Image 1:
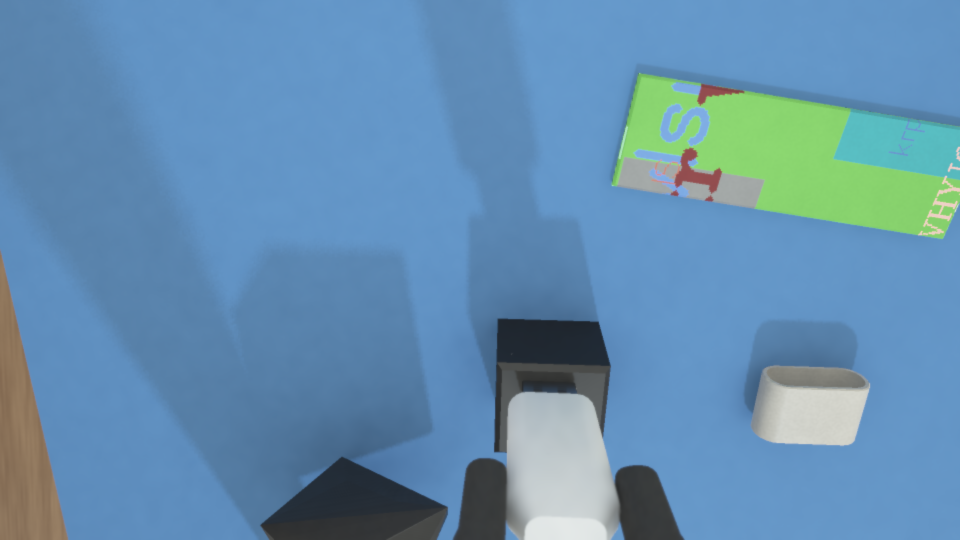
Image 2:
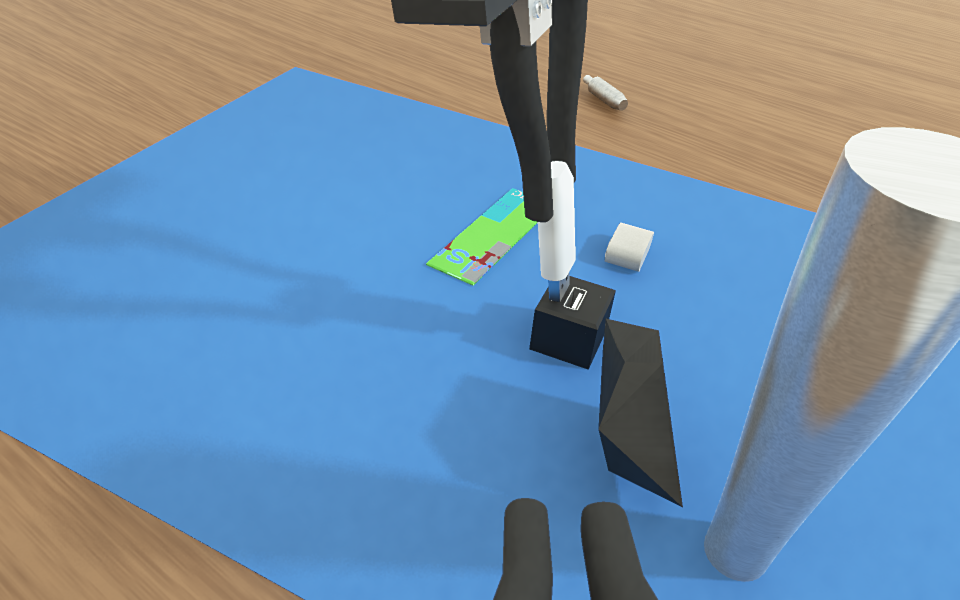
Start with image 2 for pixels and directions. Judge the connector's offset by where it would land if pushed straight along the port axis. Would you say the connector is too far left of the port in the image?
Yes
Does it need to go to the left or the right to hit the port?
right
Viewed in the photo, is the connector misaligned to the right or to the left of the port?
Left
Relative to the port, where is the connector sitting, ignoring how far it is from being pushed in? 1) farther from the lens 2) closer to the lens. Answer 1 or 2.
1
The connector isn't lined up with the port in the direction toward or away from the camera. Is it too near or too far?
Too far
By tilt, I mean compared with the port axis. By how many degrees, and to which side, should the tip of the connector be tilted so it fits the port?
9° to the left
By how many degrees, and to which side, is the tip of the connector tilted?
9° to the right
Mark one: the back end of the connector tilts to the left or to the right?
left
